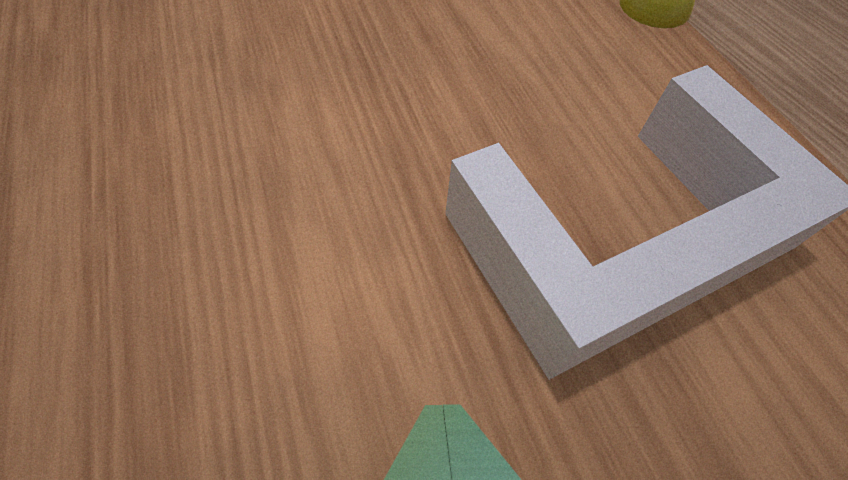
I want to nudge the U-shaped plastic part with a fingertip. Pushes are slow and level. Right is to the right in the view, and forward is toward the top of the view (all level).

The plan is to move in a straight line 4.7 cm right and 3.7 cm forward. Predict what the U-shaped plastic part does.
It slides along with almost no turn.

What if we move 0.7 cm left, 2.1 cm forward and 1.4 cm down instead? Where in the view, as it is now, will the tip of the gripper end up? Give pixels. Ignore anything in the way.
(415, 365)
